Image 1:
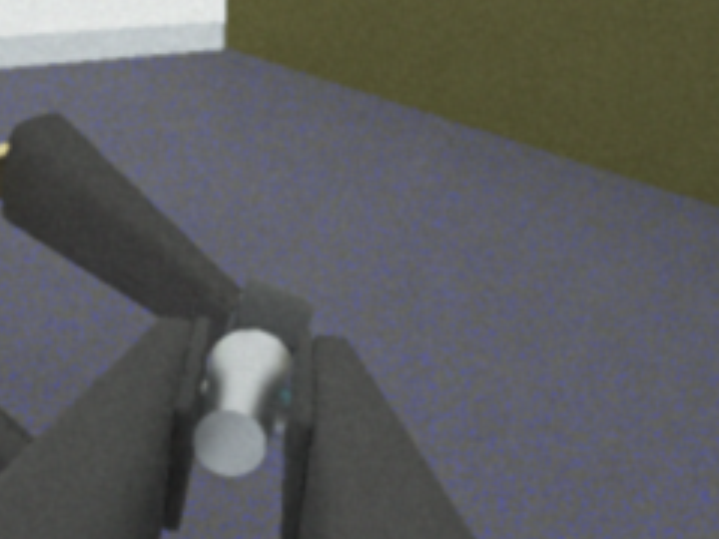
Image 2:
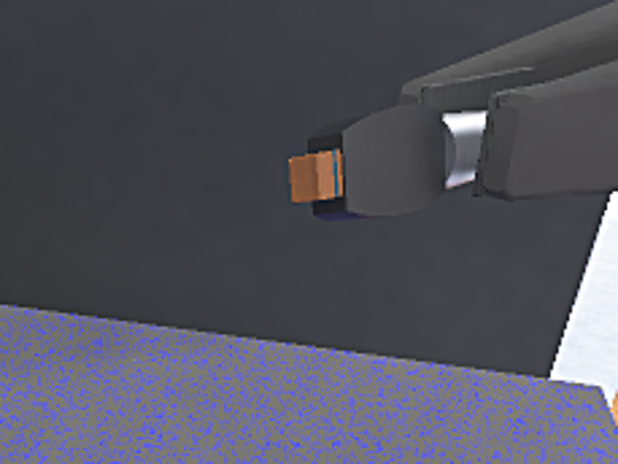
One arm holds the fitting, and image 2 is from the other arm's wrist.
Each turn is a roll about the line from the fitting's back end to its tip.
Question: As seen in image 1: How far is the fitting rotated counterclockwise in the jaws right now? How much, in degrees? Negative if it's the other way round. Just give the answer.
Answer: -15
